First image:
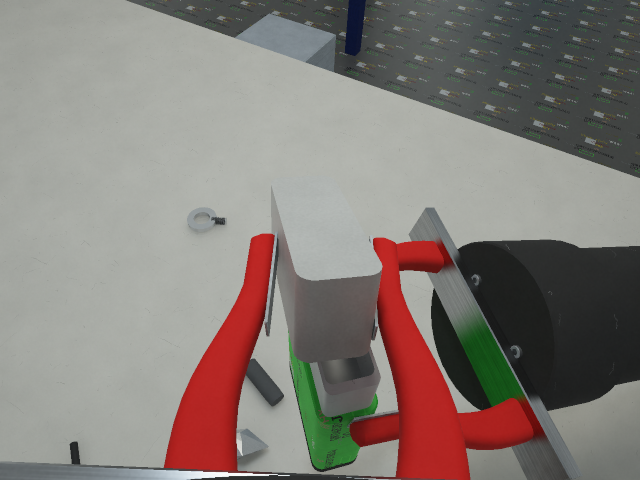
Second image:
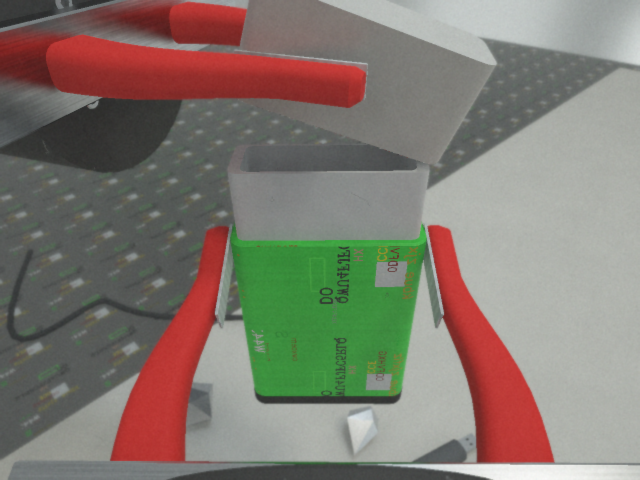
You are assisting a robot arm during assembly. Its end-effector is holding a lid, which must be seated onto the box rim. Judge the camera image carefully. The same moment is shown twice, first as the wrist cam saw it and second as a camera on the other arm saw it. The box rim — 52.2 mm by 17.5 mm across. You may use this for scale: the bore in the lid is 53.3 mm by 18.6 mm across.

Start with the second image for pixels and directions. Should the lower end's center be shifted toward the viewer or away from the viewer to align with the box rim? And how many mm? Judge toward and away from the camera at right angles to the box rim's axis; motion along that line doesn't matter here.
5.3 mm toward
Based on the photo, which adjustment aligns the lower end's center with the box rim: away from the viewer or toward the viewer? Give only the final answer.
Toward
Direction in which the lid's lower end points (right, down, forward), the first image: [-0.05, 0.84, 0.54]
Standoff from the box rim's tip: 9.7 mm
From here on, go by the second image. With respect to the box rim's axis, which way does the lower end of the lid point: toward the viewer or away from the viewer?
Away
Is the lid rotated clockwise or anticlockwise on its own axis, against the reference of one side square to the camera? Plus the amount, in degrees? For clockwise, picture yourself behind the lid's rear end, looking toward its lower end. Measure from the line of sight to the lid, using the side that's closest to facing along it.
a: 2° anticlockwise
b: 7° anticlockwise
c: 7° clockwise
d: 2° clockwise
b
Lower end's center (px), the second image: (339, 115)
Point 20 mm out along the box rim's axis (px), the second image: (327, 82)
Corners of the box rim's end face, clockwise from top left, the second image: (236, 144), (419, 142), (431, 172), (225, 173)
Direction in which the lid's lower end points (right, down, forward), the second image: [-0.31, 0.69, 0.65]
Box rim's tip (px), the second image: (327, 157)
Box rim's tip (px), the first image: (331, 313)
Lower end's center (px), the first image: (314, 293)
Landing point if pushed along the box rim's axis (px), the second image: (338, 149)
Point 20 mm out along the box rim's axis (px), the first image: (335, 280)
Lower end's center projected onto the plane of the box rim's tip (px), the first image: (313, 308)
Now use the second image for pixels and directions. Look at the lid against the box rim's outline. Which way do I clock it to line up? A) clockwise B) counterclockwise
B
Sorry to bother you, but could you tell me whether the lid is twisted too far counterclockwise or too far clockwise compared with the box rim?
Clockwise
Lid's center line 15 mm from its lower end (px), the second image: (360, 61)
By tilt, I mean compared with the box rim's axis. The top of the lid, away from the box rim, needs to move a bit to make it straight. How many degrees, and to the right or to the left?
19° to the left
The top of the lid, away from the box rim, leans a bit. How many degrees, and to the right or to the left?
19° to the right
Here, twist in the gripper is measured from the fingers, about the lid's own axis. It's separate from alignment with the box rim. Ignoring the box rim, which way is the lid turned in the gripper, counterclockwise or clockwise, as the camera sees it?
It's turned counterclockwise in the gripper.
